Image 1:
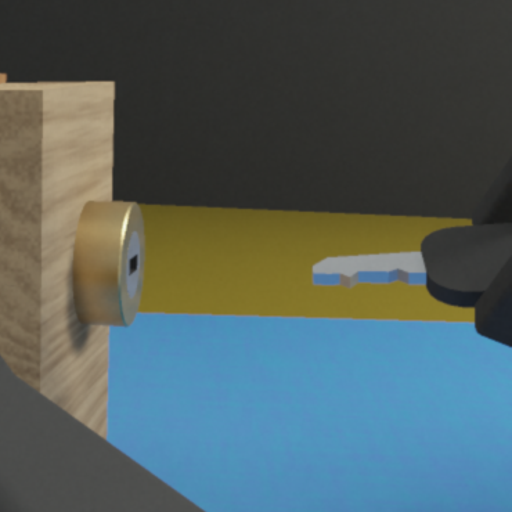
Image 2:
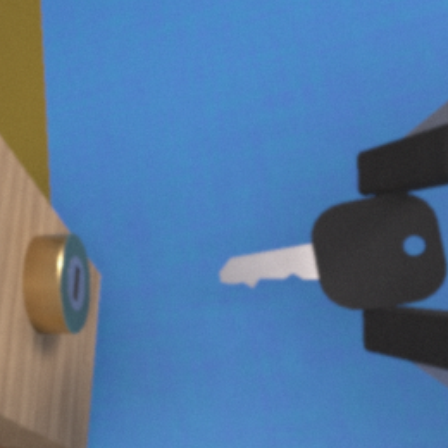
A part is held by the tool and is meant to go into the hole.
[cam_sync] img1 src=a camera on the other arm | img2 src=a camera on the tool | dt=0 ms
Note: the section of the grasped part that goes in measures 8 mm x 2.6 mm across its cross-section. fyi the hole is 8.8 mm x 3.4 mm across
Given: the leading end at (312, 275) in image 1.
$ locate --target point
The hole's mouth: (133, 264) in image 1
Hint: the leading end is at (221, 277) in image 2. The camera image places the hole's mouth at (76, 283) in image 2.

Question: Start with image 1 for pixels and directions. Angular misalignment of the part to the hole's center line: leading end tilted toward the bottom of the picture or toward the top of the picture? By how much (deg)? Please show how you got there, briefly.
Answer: Leading end at (312, 275)
30 mm back along its center line: (481, 264)
If it were straight, that would be at (483, 282)
The difference has a component of 18.1 px toward the top of the picture
At about 5.32 px/mm, that's 18.1 / 5.32 = 3.4 mm
Its back end leans asin(3.4 / 30) = 7° that way, so its leading end points toward the bottom of the picture
Answer: 7° down

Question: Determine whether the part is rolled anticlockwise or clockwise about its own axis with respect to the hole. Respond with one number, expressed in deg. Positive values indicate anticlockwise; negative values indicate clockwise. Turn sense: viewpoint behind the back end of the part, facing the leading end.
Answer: 23

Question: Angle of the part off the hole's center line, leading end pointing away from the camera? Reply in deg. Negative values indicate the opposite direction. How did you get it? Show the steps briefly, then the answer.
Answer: If it were straight, the part would be seen about 87° from end-on
It's seen about 92° from end-on
Its back end leans 92 - 87 = 5° further from the camera, so its leading end points nearer to the camera
Answer: -5

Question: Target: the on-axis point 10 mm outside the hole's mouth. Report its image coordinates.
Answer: (182, 266)

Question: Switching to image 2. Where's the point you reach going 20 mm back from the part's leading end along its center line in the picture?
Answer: (315, 261)

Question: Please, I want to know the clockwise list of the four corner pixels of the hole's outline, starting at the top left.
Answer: (75, 265), (79, 270), (76, 301), (72, 297)

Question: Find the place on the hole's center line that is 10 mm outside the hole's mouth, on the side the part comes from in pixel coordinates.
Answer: (114, 282)

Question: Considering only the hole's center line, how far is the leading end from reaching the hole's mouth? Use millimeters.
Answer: 35.1 mm

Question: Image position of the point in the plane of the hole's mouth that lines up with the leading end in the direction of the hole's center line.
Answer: (77, 281)

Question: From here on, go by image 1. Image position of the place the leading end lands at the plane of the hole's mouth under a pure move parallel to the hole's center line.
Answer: (133, 267)
